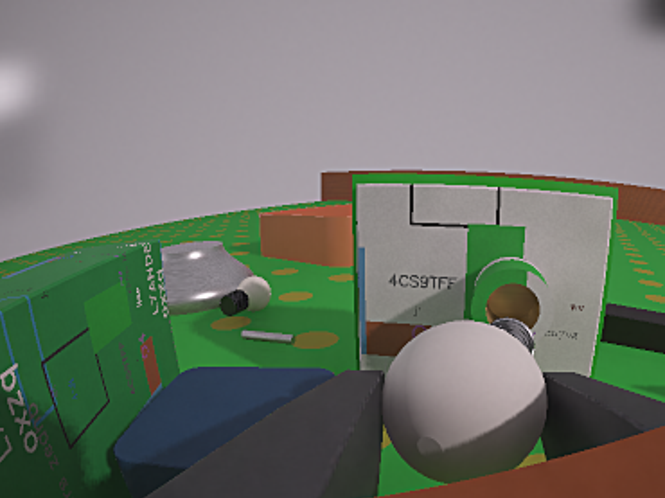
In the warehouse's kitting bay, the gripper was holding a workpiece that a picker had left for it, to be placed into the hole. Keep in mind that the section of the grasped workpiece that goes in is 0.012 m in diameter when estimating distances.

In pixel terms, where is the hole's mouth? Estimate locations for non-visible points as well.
(512, 310)
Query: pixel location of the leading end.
(509, 342)
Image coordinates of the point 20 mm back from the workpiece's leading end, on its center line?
(479, 383)
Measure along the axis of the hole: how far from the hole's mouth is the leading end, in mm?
9 mm
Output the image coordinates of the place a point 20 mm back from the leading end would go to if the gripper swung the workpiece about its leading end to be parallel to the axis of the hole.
(513, 383)
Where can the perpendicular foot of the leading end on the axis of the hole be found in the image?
(514, 322)
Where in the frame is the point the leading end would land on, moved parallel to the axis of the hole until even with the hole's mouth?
(508, 328)
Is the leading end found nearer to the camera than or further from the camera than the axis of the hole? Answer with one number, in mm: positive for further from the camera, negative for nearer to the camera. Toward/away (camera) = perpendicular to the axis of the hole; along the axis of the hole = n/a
+4
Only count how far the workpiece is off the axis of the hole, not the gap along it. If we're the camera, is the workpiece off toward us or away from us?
away from us
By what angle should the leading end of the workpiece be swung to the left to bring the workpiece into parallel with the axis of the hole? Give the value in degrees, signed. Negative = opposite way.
+17
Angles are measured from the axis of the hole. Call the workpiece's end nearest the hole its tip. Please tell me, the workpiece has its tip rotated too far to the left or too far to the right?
Too far to the right.
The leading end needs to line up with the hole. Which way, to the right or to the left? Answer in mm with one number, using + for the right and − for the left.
+2
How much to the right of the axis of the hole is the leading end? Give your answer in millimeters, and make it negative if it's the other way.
-2
